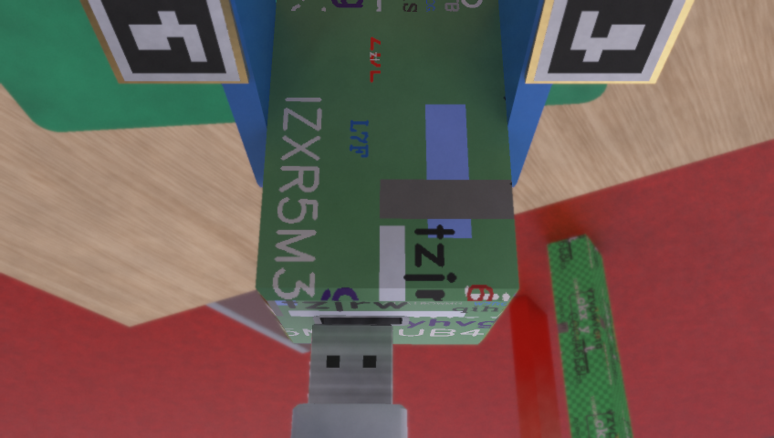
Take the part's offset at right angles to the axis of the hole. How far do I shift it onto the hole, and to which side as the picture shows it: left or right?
1.3 mm to the right
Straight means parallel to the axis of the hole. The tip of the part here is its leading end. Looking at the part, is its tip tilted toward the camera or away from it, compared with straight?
away
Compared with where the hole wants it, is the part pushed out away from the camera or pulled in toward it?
Pushed out
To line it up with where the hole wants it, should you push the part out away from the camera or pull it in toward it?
Pull in
